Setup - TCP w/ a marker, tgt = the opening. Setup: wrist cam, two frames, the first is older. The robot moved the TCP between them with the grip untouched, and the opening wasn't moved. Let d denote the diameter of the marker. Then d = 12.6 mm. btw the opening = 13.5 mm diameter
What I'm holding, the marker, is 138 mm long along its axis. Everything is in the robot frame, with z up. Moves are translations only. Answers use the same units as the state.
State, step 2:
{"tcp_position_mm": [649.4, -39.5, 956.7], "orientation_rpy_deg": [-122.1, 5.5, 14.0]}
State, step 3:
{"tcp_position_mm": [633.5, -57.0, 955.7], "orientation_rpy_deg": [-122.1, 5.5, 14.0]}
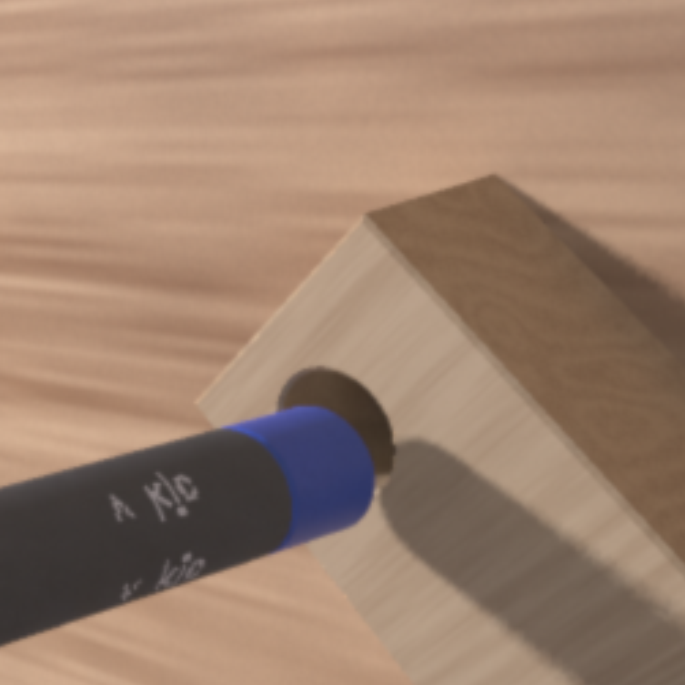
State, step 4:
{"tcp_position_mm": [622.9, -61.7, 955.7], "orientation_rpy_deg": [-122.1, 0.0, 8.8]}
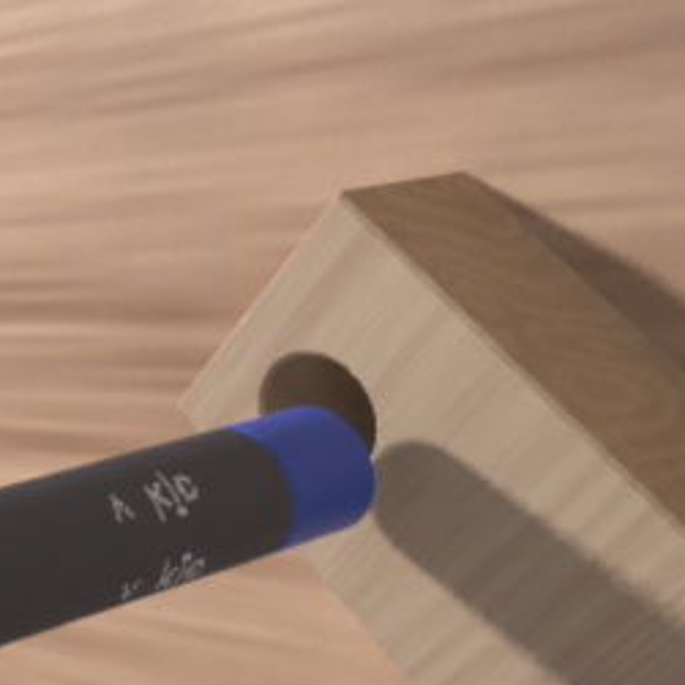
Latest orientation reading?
[-122.1, 0.0, 8.8]

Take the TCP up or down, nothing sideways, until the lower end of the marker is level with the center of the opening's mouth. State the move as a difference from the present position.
[0.0, 0.0, -6.2]

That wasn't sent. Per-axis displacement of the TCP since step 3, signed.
[-10.6, -4.7, 0.0]
